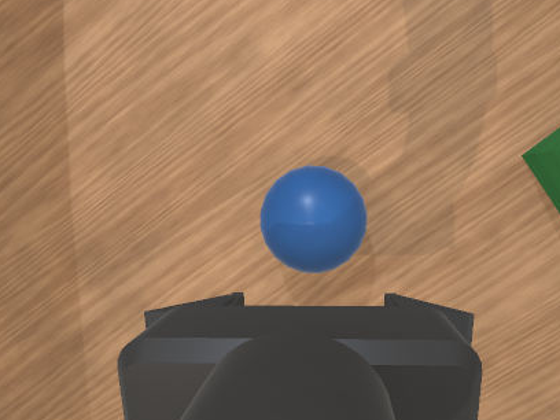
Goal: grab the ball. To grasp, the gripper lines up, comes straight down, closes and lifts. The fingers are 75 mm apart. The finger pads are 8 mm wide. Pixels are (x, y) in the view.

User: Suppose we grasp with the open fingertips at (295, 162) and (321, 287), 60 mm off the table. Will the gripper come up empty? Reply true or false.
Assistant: true
